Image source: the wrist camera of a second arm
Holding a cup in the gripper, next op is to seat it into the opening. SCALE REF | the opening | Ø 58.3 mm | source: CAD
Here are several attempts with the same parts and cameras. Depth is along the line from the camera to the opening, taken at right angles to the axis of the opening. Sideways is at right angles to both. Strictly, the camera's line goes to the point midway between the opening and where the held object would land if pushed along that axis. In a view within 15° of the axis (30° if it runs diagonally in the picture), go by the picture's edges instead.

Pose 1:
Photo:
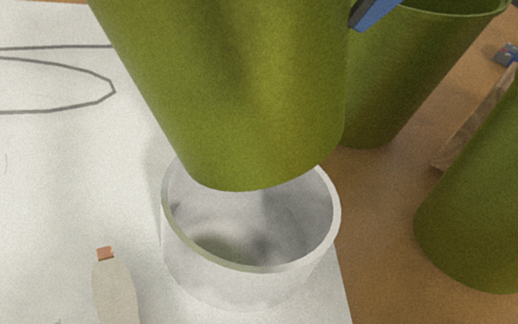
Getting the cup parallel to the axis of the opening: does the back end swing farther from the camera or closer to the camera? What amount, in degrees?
0 degrees
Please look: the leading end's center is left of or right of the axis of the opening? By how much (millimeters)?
left, 3 mm
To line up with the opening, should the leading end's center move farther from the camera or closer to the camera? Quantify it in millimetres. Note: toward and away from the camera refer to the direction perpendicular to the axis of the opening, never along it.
closer, 6 mm
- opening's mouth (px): (250, 194)

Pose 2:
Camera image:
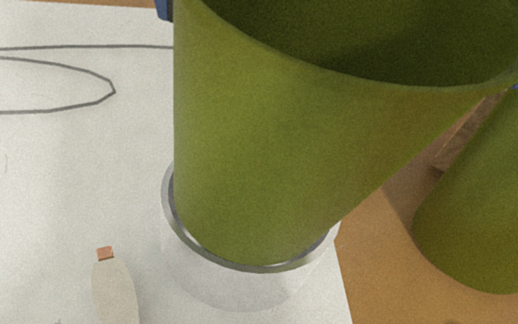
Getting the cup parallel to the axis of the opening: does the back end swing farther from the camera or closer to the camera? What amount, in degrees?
farther, 3 degrees
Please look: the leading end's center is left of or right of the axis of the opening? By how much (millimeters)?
0 mm
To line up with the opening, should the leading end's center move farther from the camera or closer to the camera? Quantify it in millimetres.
farther, 5 mm
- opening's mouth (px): (250, 194)

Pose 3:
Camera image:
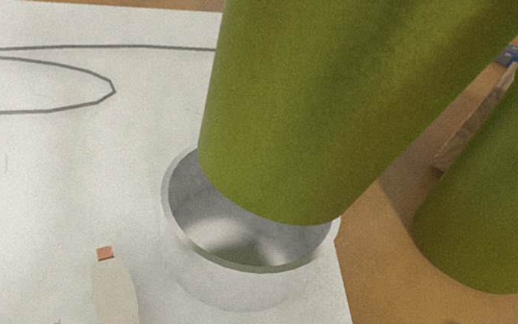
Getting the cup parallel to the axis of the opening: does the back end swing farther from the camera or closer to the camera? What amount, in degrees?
closer, 9 degrees
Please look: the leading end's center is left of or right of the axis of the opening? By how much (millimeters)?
right, 5 mm
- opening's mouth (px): (250, 194)
